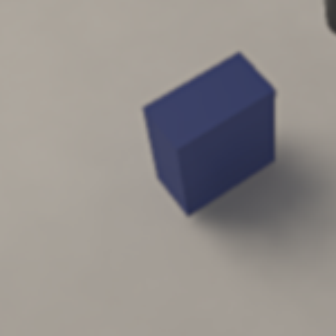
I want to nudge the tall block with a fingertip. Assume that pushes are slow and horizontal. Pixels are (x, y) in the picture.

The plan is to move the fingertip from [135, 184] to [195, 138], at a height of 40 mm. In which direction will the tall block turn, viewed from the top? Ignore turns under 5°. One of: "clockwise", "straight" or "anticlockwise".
straight
